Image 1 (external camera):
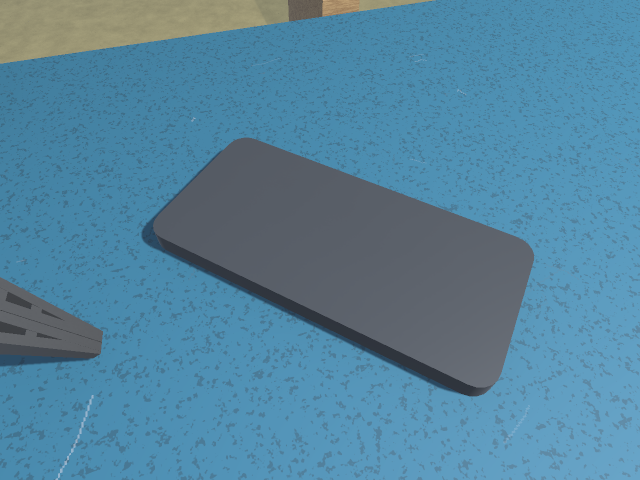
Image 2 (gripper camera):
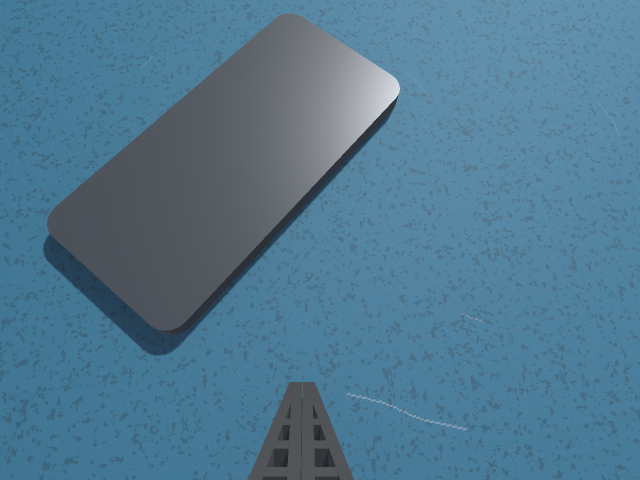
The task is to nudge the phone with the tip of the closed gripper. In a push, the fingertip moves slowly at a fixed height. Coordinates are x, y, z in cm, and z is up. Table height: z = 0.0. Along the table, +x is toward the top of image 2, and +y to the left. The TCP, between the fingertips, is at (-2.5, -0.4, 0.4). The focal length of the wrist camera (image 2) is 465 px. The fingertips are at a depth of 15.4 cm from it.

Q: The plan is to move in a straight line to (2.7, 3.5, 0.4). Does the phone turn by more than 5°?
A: Yes.

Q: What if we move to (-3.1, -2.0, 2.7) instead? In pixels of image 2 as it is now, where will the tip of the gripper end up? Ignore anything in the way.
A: (357, 401)
